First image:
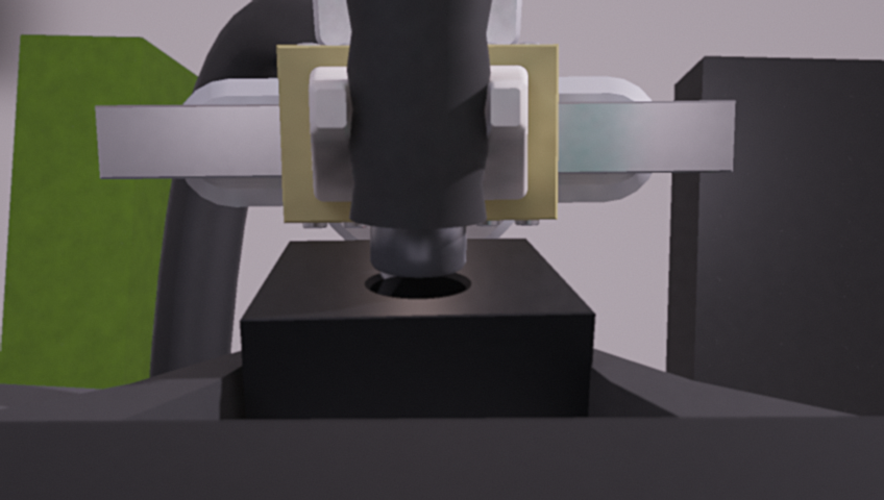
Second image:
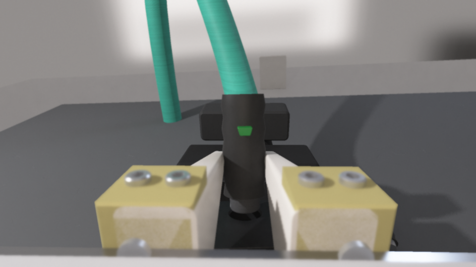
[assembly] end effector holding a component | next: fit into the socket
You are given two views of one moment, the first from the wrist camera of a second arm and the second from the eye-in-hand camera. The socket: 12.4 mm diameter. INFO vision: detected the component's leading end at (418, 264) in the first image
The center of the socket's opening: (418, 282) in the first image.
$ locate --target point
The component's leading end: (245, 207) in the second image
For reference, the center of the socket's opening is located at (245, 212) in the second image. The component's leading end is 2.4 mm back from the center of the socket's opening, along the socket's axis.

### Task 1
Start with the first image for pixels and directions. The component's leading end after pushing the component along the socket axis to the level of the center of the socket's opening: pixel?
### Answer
(418, 282)

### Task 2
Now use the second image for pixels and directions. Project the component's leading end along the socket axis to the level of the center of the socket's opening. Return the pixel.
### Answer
(245, 212)

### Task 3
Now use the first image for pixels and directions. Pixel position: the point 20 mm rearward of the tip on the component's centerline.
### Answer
(418, 104)

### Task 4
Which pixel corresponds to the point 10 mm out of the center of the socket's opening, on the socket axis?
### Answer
(418, 205)

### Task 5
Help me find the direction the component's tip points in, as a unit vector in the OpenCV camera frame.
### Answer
[-0.01, 0.97, 0.24]
